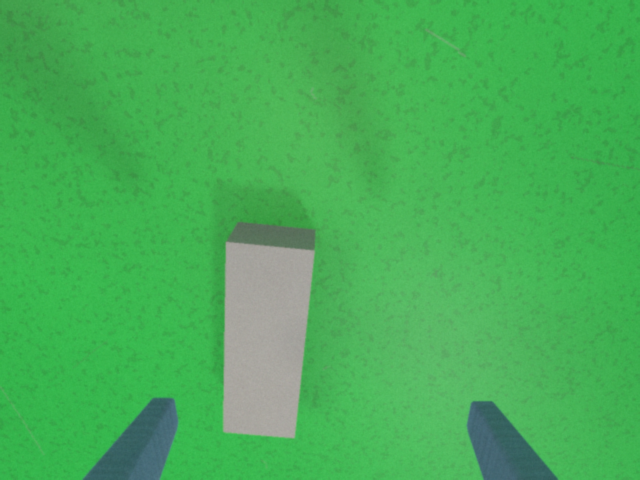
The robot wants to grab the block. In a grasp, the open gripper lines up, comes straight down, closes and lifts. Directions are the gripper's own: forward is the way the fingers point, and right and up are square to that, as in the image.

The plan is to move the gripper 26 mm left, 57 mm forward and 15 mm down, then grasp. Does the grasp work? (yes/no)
yes

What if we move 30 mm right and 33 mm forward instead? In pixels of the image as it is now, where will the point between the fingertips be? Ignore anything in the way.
(399, 346)

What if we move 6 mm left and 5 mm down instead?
(303, 425)

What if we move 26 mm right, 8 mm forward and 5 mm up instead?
(402, 383)

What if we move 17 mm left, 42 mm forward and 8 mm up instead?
(280, 315)
